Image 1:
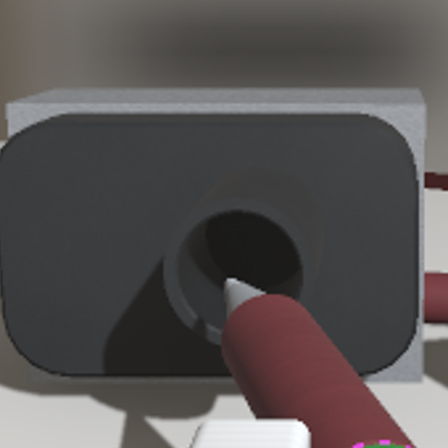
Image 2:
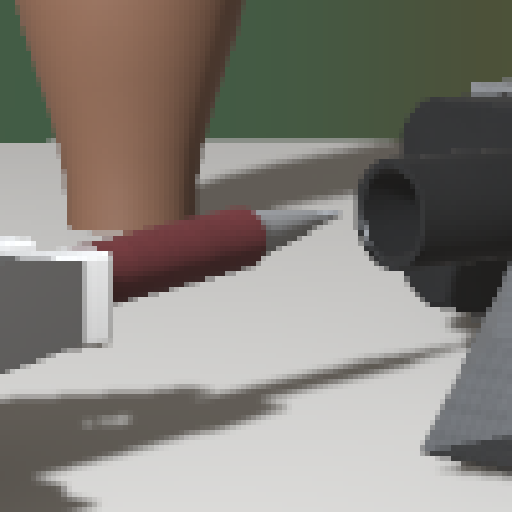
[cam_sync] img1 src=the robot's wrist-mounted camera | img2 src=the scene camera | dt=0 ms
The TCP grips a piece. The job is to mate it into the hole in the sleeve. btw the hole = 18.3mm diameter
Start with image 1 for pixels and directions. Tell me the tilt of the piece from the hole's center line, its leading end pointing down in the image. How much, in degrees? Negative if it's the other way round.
-3.6

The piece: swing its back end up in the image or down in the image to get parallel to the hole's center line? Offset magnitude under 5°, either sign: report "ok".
ok

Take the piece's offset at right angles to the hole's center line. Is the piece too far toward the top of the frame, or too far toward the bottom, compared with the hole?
Too far toward the top

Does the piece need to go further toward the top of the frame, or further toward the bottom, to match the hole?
Further toward the bottom

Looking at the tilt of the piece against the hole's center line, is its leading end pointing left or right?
Left

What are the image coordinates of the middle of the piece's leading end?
(230,281)

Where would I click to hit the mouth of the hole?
(239,274)

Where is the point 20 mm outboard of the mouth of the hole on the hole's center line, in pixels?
(224,303)

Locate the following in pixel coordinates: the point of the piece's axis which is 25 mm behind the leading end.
(263,332)

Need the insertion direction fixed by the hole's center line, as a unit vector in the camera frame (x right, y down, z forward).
[-0.01, -0.31, 0.95]

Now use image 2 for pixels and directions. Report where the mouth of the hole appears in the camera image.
(390,214)

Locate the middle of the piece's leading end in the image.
(339,212)

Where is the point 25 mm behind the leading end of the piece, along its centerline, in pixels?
(254,234)

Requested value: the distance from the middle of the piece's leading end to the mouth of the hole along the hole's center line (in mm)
12.0

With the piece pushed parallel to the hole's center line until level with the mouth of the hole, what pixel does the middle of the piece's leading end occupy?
(389,208)

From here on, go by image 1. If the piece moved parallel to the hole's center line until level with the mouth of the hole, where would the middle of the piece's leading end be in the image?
(238,265)
